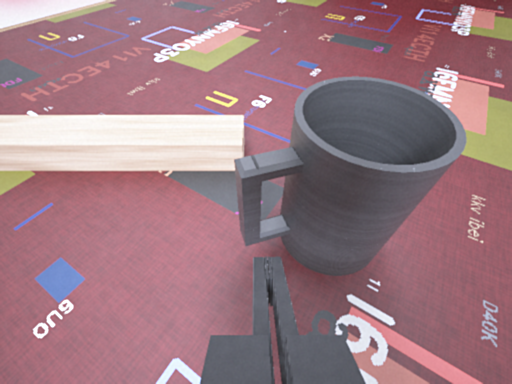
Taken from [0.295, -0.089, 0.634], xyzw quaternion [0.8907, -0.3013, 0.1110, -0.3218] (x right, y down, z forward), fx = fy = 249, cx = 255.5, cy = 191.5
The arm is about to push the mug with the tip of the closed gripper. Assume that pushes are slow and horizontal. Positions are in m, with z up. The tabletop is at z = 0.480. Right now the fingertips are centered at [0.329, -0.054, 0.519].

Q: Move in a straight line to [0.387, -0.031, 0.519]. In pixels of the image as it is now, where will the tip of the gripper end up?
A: [317, 184]

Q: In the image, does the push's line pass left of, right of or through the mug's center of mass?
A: Left of it

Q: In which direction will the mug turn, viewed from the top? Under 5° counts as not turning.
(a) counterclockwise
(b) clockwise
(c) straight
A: b
